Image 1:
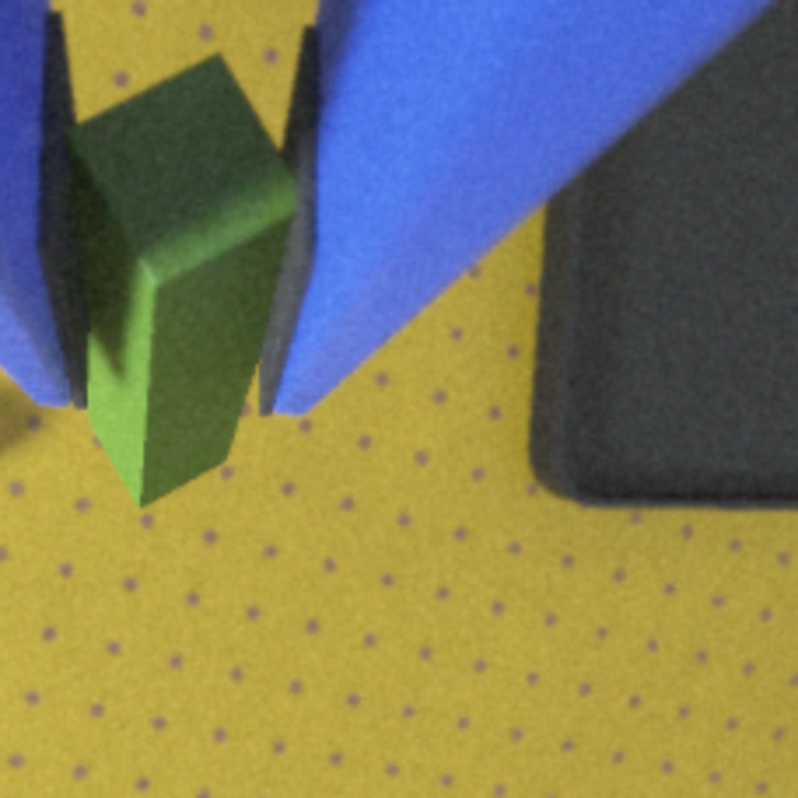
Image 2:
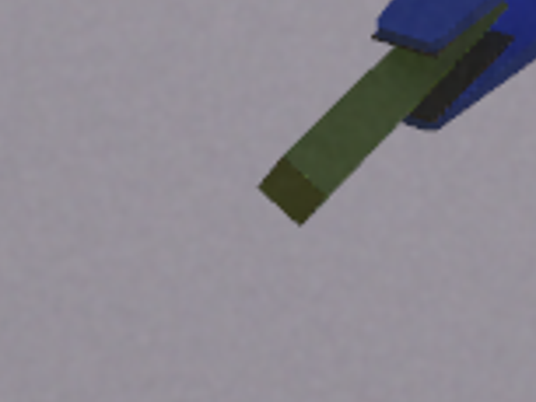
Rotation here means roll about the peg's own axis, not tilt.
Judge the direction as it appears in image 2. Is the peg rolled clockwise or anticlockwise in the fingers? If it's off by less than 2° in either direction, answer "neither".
clockwise
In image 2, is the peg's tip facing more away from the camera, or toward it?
toward
